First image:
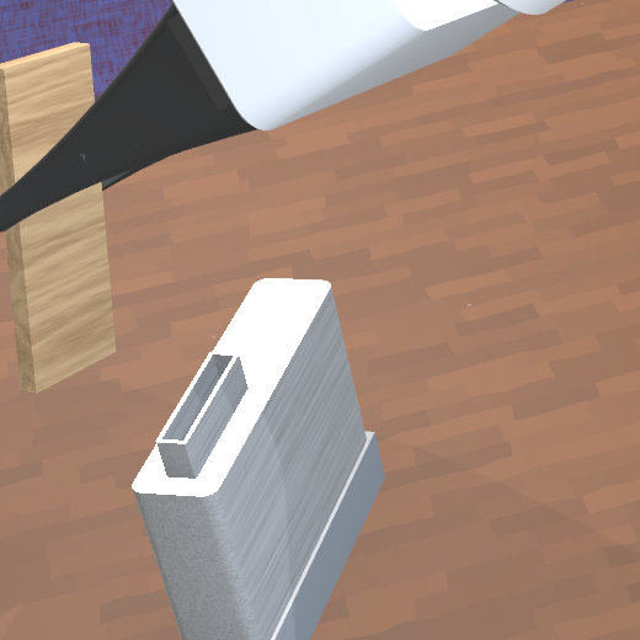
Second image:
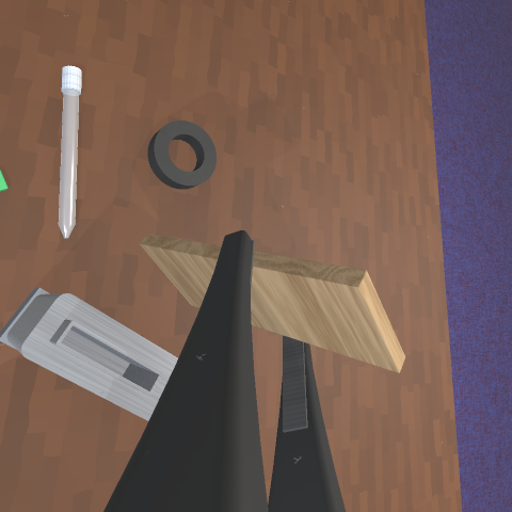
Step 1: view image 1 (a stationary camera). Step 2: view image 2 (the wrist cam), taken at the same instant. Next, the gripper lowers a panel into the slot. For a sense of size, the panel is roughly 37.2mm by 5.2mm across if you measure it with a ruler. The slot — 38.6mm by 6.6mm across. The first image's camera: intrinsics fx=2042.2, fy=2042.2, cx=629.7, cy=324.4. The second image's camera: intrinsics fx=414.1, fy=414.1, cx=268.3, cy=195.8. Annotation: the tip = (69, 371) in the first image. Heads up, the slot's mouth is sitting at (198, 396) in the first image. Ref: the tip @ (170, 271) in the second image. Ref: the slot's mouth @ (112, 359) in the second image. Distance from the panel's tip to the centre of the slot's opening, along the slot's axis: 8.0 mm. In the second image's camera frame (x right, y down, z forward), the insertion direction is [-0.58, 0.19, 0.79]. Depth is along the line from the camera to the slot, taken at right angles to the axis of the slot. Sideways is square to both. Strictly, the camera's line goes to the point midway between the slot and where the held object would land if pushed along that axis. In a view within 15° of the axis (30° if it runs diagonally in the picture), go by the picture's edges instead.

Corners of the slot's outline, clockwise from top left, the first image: (212, 354), (234, 355), (183, 440), (161, 439)
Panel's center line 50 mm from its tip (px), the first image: (53, 200)
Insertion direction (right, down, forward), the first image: [0.10, 0.81, 0.58]
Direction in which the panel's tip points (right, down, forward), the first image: [0.00, 0.95, 0.32]
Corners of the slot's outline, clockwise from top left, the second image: (72, 325), (159, 374), (150, 391), (60, 342)
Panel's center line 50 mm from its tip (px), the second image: (265, 295)
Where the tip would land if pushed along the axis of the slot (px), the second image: (163, 272)
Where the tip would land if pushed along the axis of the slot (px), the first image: (77, 393)

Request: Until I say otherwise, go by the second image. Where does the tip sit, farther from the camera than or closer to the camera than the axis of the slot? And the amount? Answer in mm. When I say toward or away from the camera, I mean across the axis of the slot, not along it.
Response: Farther, 13.6 mm

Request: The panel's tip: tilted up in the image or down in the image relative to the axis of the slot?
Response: Up

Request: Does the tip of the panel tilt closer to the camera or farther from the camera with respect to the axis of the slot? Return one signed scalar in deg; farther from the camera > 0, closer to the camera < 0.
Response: -15.8

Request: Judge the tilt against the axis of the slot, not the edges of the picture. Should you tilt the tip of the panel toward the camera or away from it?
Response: away

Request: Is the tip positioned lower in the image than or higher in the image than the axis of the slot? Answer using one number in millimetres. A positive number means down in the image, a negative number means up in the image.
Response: -34.0

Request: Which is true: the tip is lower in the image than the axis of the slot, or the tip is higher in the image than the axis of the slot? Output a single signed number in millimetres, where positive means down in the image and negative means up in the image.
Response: -34.0

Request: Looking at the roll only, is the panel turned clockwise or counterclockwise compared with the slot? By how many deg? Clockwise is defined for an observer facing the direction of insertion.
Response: Clockwise, 8.5 degrees

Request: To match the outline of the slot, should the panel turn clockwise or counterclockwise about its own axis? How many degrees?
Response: Counterclockwise, 8.5 degrees

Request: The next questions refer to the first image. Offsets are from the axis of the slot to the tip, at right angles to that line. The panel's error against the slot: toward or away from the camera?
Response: Away

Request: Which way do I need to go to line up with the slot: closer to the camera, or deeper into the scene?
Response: Closer to the camera.
